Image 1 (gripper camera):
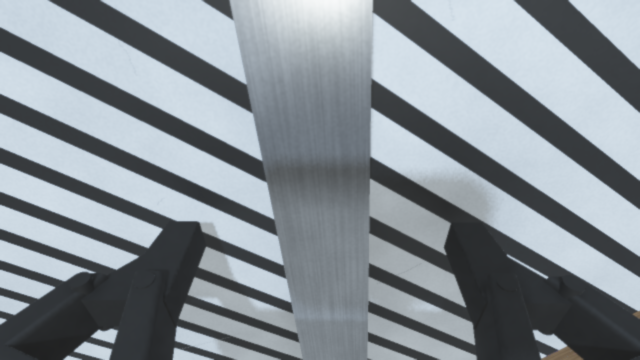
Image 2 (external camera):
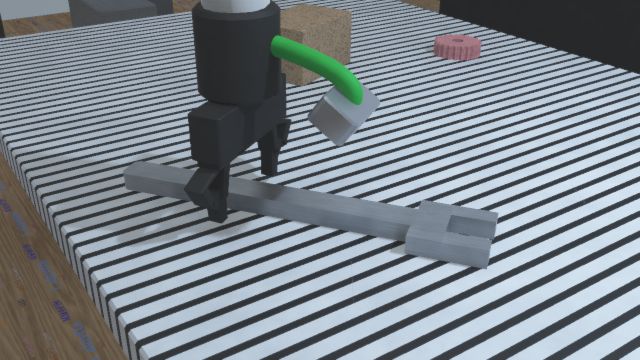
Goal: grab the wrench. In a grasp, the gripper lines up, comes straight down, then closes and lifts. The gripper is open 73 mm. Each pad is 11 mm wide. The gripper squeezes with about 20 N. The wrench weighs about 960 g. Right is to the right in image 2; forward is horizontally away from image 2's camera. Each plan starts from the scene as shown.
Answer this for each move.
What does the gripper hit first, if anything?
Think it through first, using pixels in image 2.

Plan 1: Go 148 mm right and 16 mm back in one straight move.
Path of the gripper's tip: [245, 194] to [436, 205]
Height above the table: 8 mm to 8 mm
After 104 mm, a finger hits the wrench at [355, 215].
Answer: The wrench

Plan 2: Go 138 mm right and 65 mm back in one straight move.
Path of the gripper's tip: [245, 194] to [432, 240]
Height above the table: 8 mm to 8 mm
After 127 mm, a finger hits the wrench at [422, 199].
Answer: The wrench

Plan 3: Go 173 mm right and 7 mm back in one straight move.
Path of the gripper's tip: [245, 194] to [466, 200]
Height above the table: 8 mm to 8 mm
After 81 mm, a finger hits the wrench at [324, 209].
Answer: The wrench
